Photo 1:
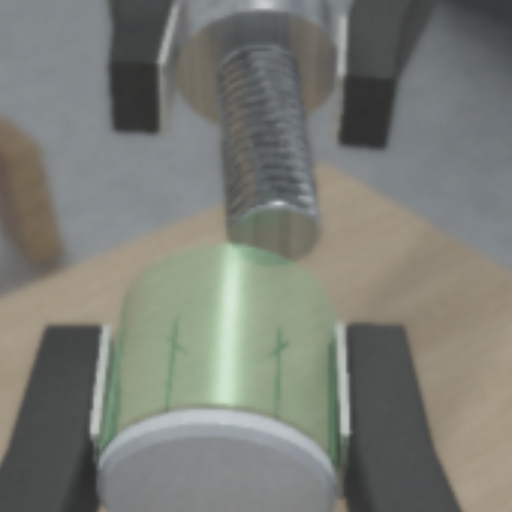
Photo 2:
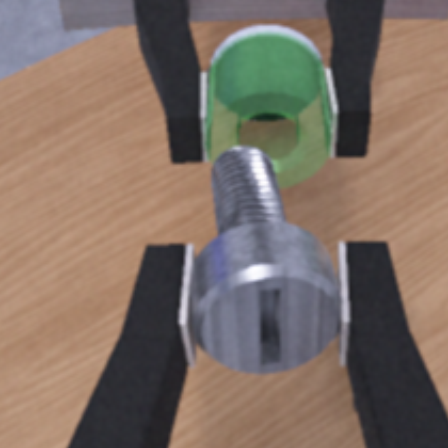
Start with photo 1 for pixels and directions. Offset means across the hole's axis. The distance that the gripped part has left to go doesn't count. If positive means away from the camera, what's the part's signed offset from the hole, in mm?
-2.9 mm

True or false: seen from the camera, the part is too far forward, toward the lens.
True

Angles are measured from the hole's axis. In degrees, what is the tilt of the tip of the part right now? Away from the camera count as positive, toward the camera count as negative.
+6°

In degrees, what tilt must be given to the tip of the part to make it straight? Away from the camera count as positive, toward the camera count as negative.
-6°

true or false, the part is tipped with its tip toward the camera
false

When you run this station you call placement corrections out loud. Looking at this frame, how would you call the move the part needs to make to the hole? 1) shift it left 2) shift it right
1

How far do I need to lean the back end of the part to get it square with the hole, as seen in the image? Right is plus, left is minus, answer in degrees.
6°

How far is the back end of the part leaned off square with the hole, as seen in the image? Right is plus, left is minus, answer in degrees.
-6°
